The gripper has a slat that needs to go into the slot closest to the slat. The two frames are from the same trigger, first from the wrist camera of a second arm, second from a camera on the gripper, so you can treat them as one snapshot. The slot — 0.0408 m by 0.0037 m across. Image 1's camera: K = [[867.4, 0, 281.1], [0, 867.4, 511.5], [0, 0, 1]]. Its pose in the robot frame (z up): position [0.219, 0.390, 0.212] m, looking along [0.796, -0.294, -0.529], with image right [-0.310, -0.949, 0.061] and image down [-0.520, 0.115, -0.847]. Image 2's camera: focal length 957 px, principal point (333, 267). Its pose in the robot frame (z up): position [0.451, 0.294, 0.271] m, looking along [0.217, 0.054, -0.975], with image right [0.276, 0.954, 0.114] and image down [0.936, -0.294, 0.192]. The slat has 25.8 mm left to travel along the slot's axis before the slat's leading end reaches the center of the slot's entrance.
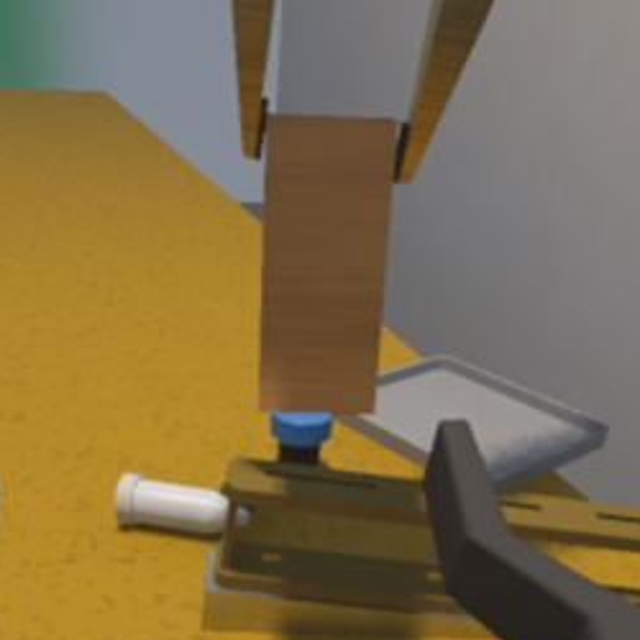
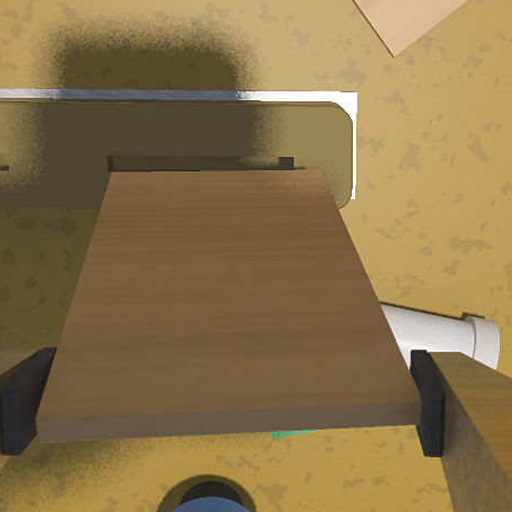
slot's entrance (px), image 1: (320, 480)
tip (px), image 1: (316, 412)
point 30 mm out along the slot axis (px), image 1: (336, 404)
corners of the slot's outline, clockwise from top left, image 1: (264, 470), (375, 484), (377, 489), (264, 475)
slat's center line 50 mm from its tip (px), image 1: (324, 261)
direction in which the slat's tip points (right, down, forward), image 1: [-0.04, 0.93, 0.37]
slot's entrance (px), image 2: (200, 164)
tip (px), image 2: (218, 177)
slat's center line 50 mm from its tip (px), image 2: (224, 272)
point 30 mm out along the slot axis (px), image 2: (181, 178)
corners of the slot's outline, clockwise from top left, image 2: (106, 155), (294, 156), (293, 173), (107, 171)
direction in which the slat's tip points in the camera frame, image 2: [-0.13, -0.36, 0.92]
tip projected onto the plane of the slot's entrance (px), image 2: (230, 165)
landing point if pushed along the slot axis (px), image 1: (303, 477)
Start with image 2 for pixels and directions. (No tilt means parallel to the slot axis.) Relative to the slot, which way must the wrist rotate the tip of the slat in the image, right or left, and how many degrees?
Right, 6 degrees
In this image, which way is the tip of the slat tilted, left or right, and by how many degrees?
Left, 6 degrees
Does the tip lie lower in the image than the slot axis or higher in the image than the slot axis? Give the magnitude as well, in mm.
lower, 0.3 mm
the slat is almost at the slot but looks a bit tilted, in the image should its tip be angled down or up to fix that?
its tip should be angled down.
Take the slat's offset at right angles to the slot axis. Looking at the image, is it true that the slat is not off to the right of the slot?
No
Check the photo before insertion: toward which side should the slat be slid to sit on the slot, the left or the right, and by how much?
The left, 6.4 mm
